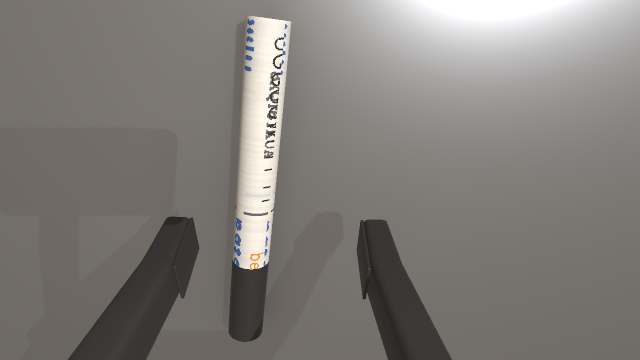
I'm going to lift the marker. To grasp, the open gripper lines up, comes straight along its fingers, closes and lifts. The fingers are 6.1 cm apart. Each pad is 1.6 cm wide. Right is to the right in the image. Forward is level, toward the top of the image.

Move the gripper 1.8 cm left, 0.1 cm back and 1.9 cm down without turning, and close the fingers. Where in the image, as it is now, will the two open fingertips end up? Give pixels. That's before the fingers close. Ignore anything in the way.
(164, 212) and (309, 214)

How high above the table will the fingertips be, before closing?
0.8 cm

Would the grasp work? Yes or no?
Yes
